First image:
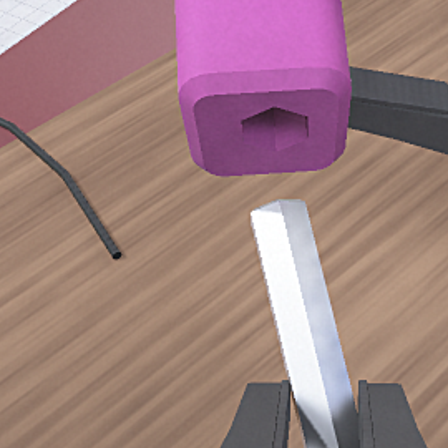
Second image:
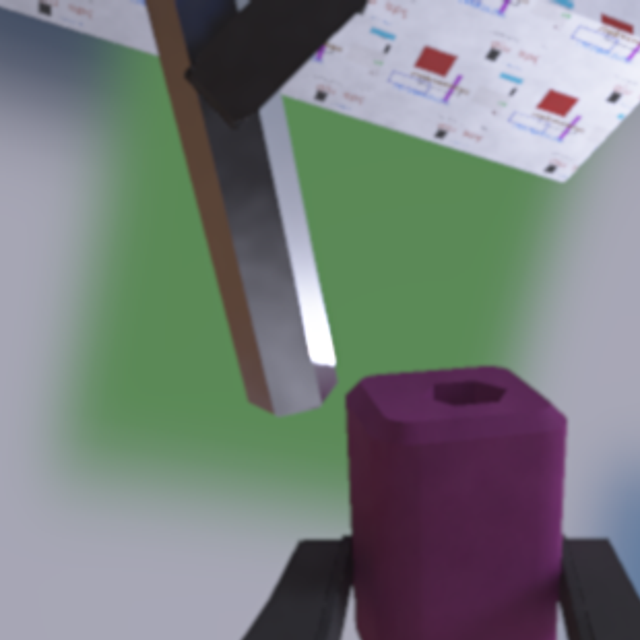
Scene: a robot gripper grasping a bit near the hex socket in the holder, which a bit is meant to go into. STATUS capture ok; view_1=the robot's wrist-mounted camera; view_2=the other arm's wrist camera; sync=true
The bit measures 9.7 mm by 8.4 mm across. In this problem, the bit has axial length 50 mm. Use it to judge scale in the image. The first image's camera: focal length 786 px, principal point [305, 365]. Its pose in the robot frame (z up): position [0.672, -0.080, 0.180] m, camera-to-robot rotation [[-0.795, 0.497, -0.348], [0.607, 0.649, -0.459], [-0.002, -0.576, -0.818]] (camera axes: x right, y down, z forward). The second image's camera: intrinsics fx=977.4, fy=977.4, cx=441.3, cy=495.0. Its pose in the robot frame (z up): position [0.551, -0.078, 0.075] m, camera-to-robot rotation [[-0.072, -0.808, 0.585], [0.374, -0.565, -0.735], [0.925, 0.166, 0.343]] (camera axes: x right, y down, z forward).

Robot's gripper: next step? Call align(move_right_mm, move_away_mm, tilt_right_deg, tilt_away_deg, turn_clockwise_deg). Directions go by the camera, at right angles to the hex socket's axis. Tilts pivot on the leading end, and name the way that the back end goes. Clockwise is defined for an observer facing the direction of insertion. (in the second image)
align(18.5, 3.7, 7, 11, -2)
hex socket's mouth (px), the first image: [275, 130]
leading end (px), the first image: [276, 209]
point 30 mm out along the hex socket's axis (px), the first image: [292, 342]
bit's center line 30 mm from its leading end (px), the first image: [322, 396]
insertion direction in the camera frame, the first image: [-0.08, -0.95, 0.31]
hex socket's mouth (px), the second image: [465, 392]
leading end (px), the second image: [294, 397]
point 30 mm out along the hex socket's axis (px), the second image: [467, 102]
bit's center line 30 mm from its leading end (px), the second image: [227, 101]
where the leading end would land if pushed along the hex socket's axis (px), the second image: [295, 406]
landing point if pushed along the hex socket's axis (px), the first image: [276, 203]

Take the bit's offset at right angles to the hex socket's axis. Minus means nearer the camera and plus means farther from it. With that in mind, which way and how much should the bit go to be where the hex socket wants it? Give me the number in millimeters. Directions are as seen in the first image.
-18.9 mm

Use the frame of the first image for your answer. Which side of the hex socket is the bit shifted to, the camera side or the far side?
The far side, 18.9 mm.
